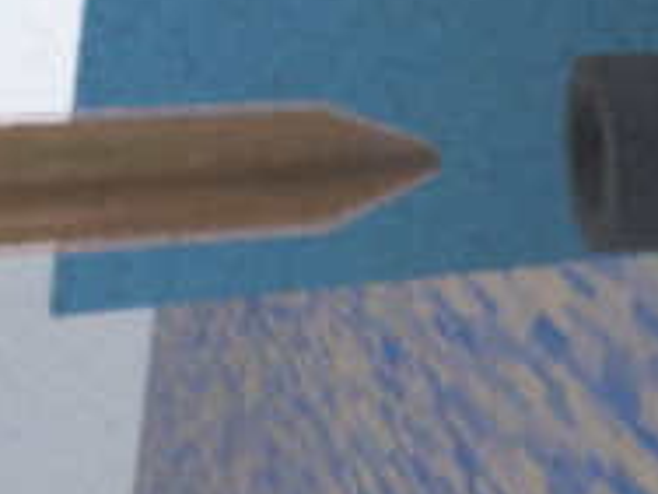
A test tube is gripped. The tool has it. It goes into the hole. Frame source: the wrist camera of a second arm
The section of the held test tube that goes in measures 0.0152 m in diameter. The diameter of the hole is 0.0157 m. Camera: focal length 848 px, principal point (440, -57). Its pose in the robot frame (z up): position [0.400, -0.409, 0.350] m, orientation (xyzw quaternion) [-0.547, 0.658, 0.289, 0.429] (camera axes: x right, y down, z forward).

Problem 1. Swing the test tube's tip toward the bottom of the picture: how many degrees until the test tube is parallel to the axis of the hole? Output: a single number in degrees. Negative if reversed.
1
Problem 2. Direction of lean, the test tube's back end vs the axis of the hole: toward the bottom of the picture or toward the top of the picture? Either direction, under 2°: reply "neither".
neither
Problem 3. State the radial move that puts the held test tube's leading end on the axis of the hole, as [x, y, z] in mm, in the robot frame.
[0.3, 1.5, -0.6]
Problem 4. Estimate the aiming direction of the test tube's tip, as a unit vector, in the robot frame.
[0.02, -0.23, -0.97]
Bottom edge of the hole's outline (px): (591, 215)
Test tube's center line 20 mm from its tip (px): (272, 168)
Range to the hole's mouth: 11.4 cm
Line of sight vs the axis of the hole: 75°
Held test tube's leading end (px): (435, 158)
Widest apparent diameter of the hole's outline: 126 px
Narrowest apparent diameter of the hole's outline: 32 px
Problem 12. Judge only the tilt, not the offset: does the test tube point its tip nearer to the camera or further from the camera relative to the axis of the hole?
Further
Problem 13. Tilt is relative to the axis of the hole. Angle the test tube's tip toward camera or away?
toward
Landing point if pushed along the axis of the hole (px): (590, 153)
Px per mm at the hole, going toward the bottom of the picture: 8.0
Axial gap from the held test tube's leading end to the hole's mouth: 19.7 mm
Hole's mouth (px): (587, 151)
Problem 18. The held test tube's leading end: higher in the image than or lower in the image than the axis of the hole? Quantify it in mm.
0.3 mm lower
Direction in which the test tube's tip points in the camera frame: [0.97, 0.01, 0.26]
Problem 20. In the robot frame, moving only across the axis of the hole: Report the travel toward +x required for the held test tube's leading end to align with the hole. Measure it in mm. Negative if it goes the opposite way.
0.3
